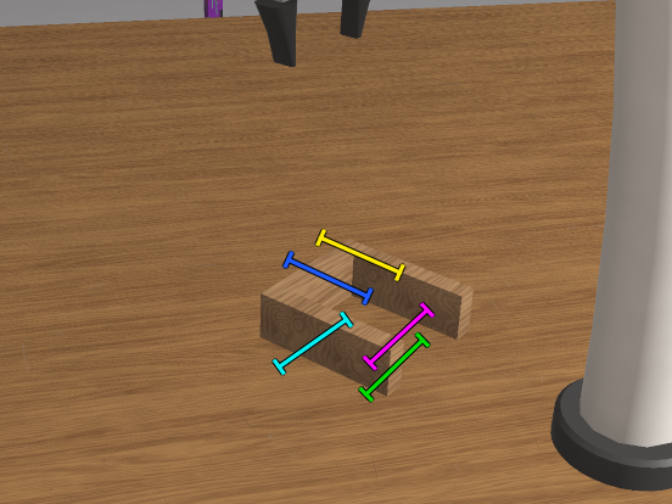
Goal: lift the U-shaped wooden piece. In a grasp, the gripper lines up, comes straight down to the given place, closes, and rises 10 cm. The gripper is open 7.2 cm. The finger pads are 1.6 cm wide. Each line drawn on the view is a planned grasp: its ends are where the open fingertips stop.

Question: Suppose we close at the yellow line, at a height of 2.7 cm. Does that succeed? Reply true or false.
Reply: false
